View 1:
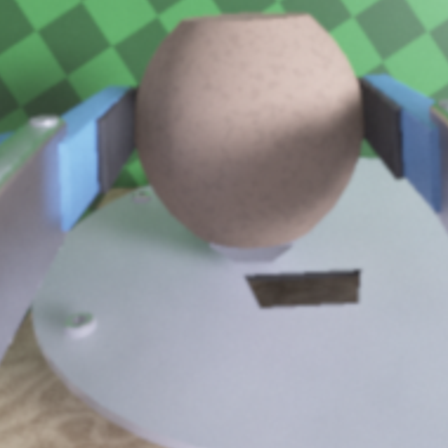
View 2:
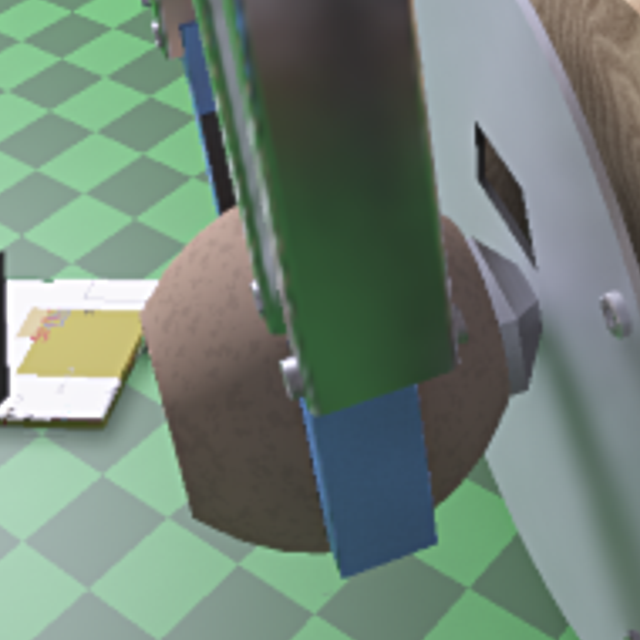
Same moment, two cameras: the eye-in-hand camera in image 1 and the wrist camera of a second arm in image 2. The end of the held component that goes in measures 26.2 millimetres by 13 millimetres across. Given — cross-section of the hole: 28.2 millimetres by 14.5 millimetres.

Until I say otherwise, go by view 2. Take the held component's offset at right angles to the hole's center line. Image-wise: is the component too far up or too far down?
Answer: Too far down
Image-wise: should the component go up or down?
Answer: Up
